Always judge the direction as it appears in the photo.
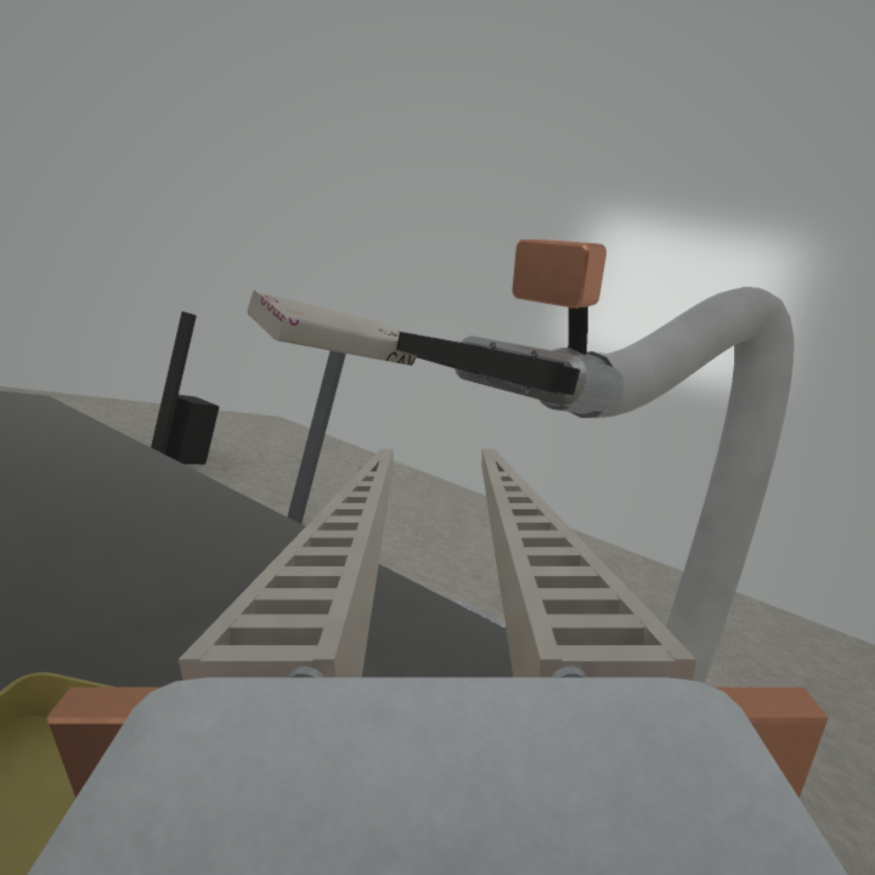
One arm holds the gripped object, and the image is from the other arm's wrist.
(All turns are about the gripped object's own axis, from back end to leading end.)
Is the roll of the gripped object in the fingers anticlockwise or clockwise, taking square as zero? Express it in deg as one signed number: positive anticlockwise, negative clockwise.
-16

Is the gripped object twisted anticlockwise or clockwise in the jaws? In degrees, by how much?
clockwise, 16°
